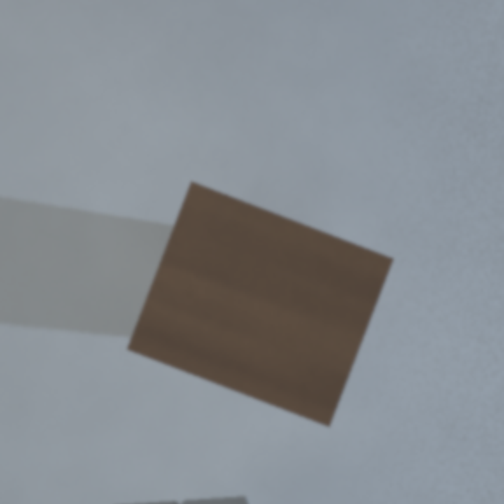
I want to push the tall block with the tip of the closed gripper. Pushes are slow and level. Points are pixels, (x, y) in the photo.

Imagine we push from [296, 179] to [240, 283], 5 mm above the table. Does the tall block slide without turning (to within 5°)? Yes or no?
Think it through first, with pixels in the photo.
In the photo, it goes mostly down.
The center of mass is at [255, 296].
The push's line passes left of the center of mass.
Pushing down, left of the center of mass, turns it counterclockwise.
Answer: No
